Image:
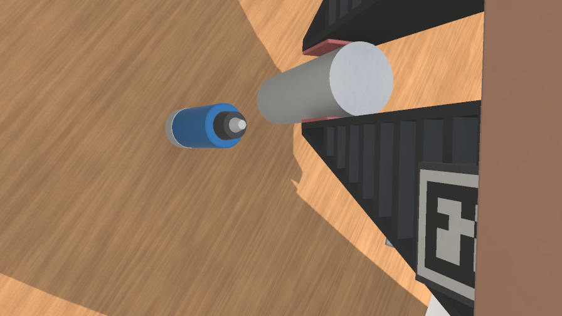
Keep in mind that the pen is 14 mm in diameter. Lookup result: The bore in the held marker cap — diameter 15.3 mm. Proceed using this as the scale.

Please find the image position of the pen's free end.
[242, 124]
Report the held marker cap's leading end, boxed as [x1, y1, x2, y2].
[256, 76, 301, 124]
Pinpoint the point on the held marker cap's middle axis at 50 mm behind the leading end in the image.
[349, 82]
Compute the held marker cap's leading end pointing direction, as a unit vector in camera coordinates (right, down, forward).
[-0.37, -0.05, 0.93]
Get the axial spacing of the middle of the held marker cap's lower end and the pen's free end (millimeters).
31.9 mm
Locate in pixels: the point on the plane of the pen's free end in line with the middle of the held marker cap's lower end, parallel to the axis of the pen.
[233, 106]
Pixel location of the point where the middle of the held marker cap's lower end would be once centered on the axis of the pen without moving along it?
[288, 121]
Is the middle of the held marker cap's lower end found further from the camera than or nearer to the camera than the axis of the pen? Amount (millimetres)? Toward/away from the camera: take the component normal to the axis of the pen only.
nearer, 3.5 mm
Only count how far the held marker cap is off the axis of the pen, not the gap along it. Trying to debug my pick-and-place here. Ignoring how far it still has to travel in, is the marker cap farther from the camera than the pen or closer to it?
Closer
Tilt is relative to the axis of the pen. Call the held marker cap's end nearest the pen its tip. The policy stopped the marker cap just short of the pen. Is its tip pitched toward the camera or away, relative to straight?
Its tip is pitched away from the camera.
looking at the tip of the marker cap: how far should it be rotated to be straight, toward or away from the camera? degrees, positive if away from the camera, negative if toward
-18°
